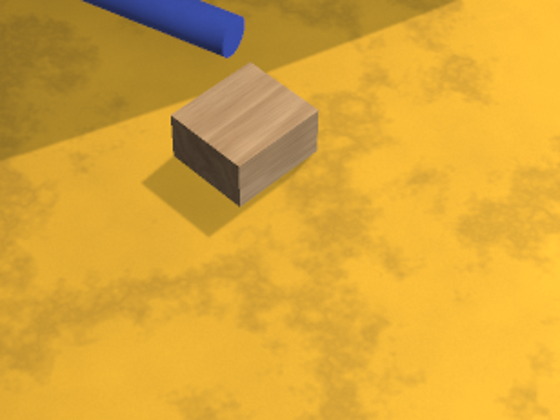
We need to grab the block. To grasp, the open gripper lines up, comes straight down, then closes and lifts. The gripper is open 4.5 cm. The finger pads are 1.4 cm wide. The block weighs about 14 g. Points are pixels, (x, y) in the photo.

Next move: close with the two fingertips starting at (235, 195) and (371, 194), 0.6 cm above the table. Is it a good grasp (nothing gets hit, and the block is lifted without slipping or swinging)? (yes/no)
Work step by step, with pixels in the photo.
Way in: a finger hits the block at (234, 163).
Answer: no
